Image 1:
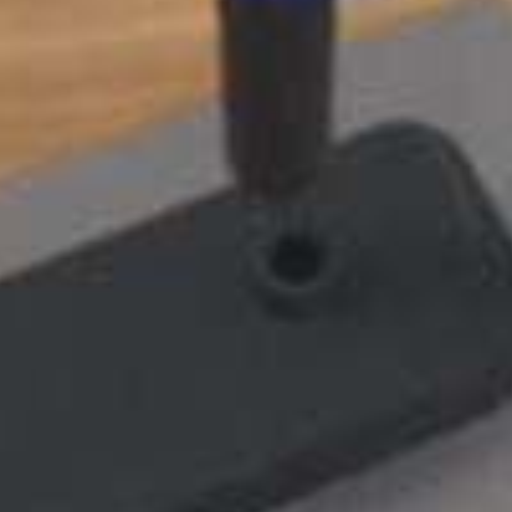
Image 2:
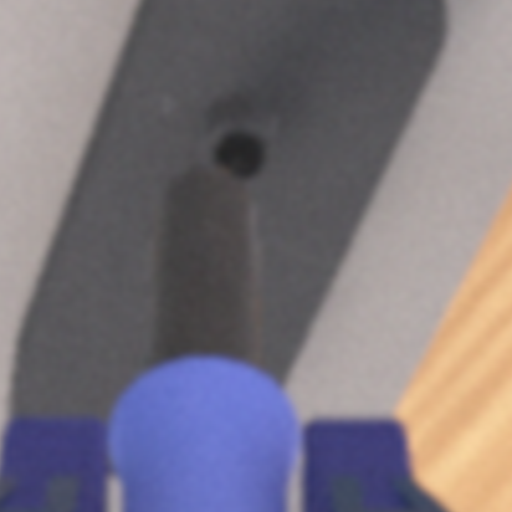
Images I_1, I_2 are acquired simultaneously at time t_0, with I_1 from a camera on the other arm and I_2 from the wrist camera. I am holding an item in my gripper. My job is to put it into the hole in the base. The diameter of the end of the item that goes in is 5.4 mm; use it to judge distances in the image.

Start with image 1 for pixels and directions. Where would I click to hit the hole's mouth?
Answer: (295, 257)
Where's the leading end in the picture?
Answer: (277, 182)
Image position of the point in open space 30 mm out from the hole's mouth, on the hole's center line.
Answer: (303, 94)
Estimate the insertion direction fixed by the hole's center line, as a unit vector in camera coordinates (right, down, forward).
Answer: [-0.05, 0.33, 0.94]
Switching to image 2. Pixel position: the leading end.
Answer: (204, 186)
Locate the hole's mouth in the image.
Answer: (239, 156)
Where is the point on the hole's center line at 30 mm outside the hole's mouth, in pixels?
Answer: (248, 306)
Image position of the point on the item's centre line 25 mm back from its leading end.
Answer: (204, 320)
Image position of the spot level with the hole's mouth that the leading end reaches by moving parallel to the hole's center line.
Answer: (203, 146)
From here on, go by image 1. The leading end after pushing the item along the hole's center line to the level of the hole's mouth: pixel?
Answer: (276, 226)
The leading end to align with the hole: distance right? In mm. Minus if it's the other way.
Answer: 1.9
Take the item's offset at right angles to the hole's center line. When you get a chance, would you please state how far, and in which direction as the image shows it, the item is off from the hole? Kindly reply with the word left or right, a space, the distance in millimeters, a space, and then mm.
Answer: left 1.9 mm
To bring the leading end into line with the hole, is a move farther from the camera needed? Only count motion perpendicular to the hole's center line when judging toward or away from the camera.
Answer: no
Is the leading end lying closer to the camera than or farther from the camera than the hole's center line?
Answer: farther
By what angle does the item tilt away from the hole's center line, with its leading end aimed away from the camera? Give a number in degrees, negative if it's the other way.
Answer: 0
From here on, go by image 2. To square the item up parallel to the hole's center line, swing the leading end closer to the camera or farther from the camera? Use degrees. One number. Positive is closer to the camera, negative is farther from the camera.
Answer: -1
